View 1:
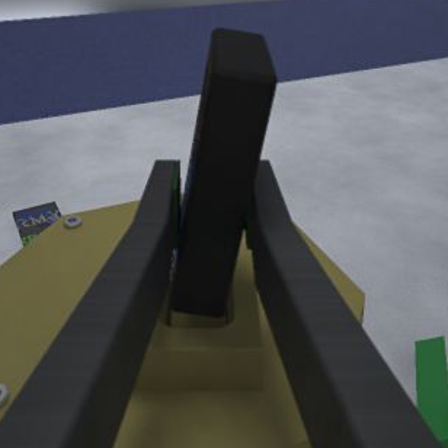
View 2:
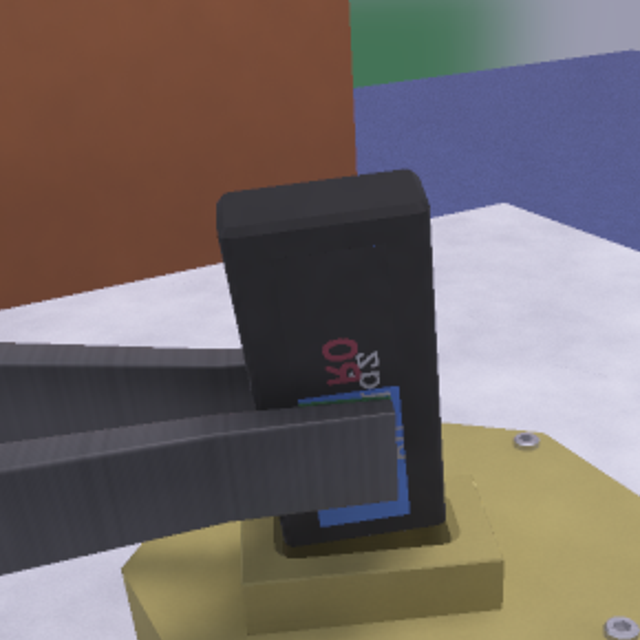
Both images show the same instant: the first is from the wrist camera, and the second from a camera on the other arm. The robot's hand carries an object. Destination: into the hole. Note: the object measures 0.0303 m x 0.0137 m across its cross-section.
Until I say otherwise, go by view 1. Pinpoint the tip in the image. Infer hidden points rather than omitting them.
(197, 273)
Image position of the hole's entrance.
(198, 278)
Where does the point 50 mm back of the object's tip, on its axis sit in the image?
(231, 101)
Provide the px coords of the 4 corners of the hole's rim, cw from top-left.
(174, 242), (225, 243), (228, 323), (164, 323)
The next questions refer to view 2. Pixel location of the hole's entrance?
(365, 524)
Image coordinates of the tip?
(362, 515)
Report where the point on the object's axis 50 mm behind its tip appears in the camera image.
(331, 278)
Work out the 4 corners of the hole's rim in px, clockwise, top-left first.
(281, 510), (440, 496), (454, 538), (283, 554)
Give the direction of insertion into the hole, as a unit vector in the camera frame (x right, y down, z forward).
[0.02, 0.83, 0.56]
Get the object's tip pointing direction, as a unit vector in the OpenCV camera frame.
[0.07, 0.72, 0.70]
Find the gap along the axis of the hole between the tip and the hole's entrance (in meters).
0.002 m
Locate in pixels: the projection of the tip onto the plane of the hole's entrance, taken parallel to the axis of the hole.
(363, 524)
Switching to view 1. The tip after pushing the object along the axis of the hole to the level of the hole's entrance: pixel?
(198, 279)
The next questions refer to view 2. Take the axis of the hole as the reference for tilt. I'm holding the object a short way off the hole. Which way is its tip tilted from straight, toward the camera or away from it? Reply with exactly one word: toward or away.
away
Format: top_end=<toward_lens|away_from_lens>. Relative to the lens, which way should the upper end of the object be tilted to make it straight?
top_end=away_from_lens
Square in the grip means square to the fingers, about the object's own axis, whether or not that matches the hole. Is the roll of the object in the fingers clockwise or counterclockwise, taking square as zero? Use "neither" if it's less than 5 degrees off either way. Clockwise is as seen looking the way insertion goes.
neither
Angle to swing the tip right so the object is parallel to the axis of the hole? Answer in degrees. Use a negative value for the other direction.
-3
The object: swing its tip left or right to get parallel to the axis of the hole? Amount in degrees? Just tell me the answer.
Left, 3 degrees
